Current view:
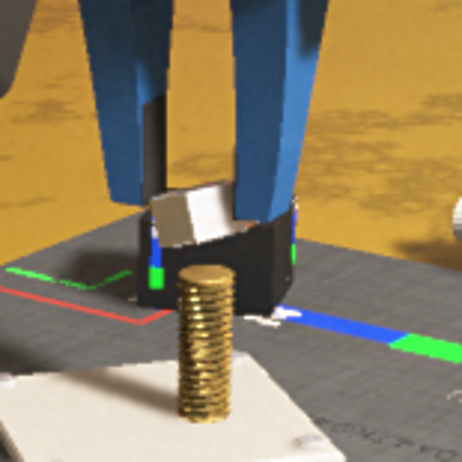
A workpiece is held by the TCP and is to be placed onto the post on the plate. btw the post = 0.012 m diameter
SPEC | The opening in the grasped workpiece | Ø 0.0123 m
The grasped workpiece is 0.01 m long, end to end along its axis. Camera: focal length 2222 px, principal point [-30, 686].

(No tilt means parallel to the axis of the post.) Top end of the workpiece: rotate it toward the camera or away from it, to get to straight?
Toward

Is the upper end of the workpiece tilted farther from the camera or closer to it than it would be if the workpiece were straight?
farther

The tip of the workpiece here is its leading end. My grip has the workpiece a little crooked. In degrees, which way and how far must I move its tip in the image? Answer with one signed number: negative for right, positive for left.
13°
